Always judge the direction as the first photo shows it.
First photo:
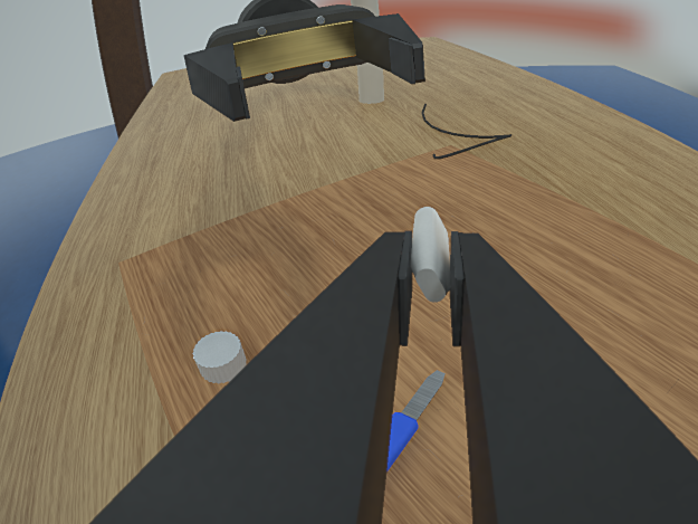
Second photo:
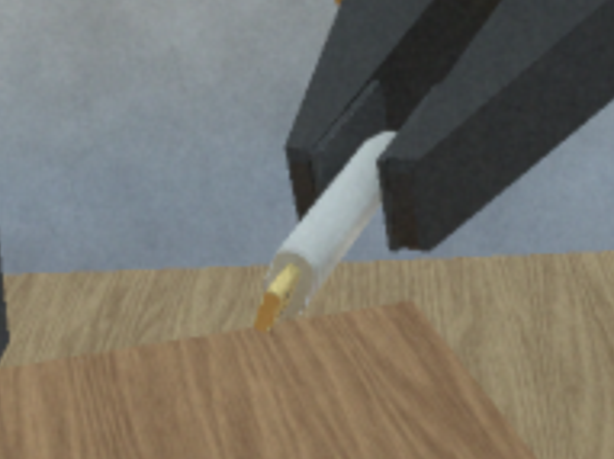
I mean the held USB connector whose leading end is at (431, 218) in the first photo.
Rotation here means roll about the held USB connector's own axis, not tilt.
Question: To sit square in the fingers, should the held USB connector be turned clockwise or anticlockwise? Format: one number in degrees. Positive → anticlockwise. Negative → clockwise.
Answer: -27
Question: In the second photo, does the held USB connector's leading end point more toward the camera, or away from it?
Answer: Toward
